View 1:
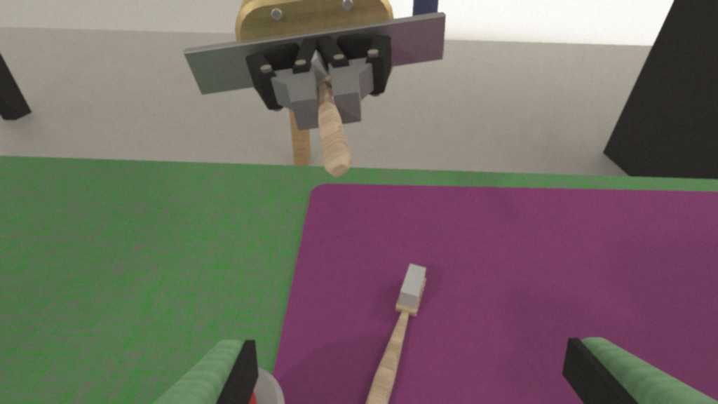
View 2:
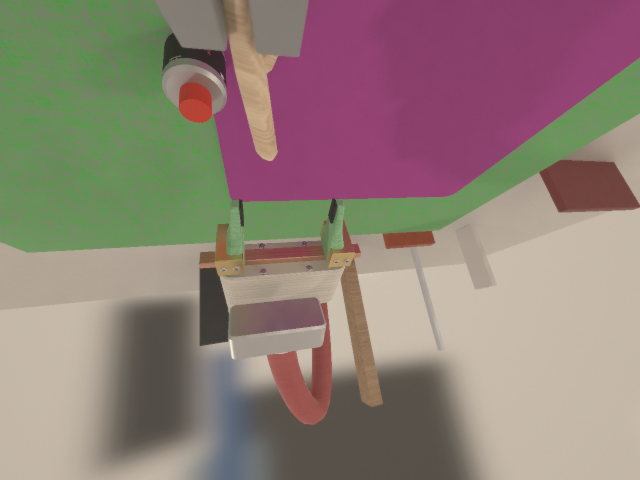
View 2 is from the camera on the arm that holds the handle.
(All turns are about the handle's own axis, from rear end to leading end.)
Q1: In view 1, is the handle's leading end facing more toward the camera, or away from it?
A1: Toward
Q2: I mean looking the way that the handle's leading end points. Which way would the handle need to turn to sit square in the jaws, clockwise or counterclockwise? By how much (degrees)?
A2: Counterclockwise, 22°
